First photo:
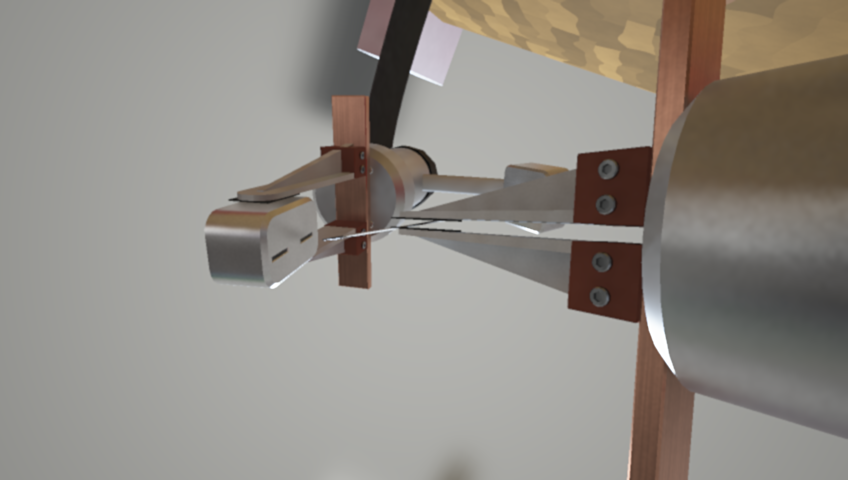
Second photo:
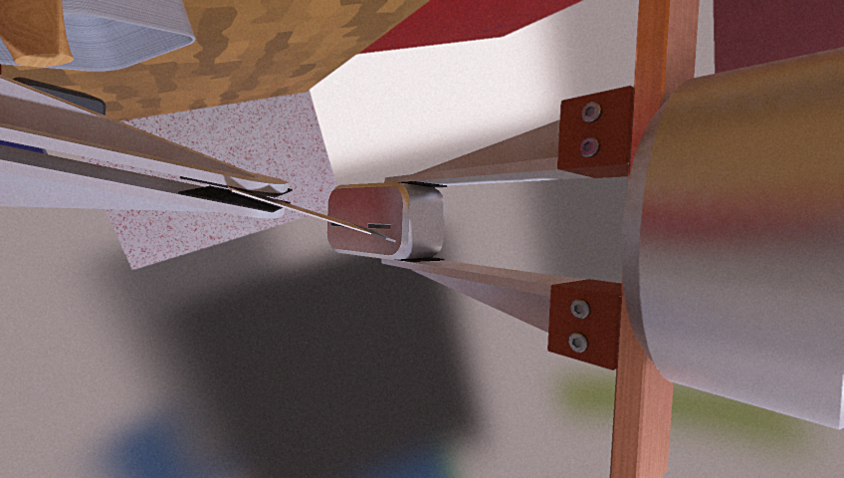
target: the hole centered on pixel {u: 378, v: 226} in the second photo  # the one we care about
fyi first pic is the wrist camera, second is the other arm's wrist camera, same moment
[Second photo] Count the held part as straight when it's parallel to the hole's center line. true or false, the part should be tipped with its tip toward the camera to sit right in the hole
false
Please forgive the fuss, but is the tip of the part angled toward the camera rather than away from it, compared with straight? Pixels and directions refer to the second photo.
Yes
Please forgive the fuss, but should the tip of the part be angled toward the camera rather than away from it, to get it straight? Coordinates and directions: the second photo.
No
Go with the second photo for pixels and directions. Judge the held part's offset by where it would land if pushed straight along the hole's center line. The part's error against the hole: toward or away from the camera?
Toward
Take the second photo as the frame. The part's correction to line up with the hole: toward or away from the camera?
Away
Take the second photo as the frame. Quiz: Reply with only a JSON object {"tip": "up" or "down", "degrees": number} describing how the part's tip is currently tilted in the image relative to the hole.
{"tip": "down", "degrees": 14}
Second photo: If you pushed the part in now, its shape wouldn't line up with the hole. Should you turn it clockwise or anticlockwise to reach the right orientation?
Turn it anticlockwise.
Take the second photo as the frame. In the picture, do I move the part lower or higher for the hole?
Move it higher in the picture.
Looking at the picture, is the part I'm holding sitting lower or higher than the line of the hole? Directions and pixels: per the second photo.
lower
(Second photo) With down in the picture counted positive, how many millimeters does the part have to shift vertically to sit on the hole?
-3.6 mm
